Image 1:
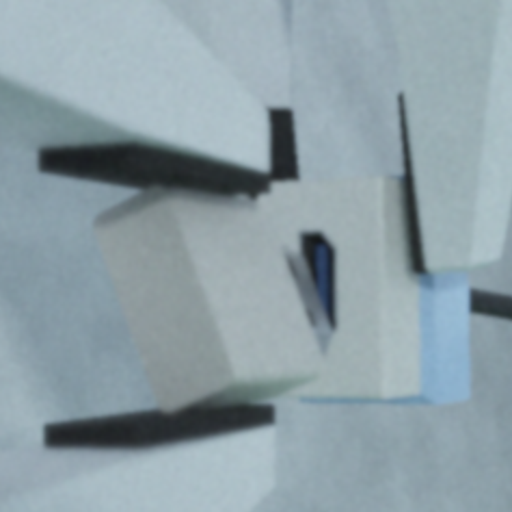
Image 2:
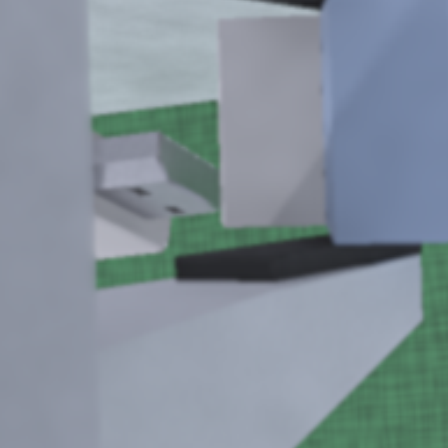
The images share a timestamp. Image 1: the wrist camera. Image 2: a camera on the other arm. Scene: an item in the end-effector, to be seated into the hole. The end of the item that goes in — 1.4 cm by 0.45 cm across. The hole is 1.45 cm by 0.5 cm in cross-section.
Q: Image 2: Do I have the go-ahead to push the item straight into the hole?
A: No. Swing the item's rear end 5° up in the image, pivoting on its tip. Roll it 22° clockwise, as seen from its rear end. Shift the item 5 mm up in the image and 2 mm towards the camera. Then slide it straight in.
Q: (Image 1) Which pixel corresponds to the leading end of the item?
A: (302, 301)
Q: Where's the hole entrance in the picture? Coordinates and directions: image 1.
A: (318, 288)
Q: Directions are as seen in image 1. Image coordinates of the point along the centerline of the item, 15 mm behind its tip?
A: (234, 300)
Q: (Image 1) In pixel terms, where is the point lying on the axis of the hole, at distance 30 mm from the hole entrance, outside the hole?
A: (160, 281)
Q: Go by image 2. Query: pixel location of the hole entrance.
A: (291, 124)
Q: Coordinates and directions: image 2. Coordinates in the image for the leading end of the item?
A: (197, 176)
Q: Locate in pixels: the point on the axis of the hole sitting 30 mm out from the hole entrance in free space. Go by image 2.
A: (19, 132)
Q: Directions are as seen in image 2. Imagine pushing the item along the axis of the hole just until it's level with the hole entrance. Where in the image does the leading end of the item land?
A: (301, 173)
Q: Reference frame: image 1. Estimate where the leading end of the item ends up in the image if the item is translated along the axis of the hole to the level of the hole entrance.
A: (352, 302)
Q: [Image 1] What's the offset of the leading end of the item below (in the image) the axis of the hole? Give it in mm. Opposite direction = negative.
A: 2
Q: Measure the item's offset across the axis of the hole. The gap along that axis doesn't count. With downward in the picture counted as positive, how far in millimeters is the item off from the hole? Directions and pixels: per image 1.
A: +2 mm
